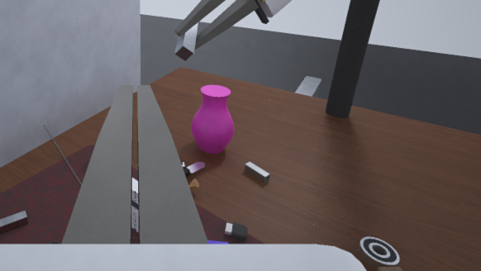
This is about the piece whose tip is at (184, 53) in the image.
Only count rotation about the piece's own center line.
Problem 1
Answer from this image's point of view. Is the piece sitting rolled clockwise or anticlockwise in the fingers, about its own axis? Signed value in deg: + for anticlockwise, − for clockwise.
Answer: 19
